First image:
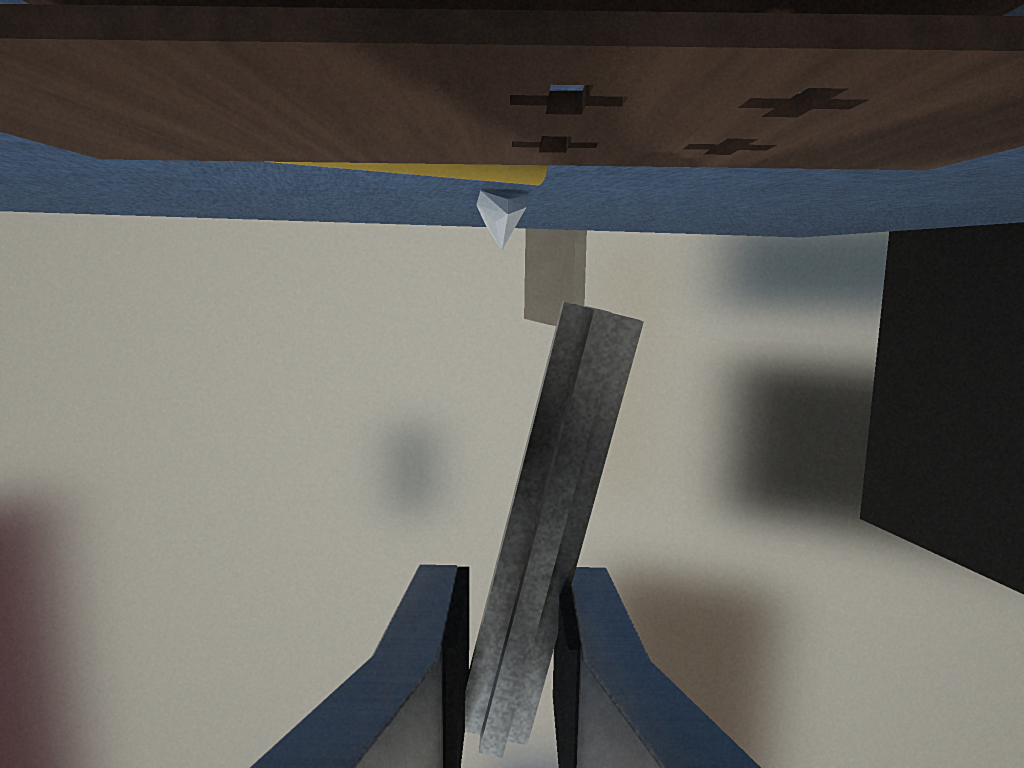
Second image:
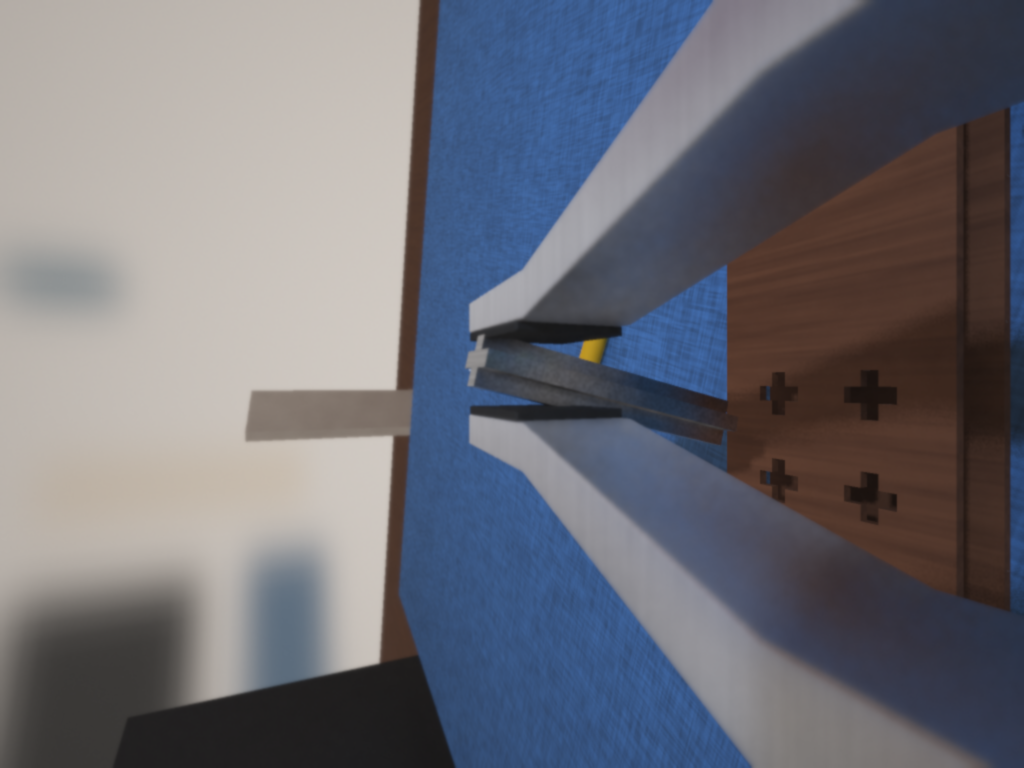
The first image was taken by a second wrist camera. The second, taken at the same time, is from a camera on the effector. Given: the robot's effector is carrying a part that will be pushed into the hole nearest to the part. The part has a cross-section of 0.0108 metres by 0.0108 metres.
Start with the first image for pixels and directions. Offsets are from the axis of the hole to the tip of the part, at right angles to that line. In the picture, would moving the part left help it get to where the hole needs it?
Yes
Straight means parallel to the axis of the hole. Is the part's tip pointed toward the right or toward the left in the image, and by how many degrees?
Toward the right, 12.8°
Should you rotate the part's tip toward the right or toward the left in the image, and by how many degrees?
Toward the left, 12.8°
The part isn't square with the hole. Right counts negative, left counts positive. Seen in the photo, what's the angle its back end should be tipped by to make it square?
-12.8°
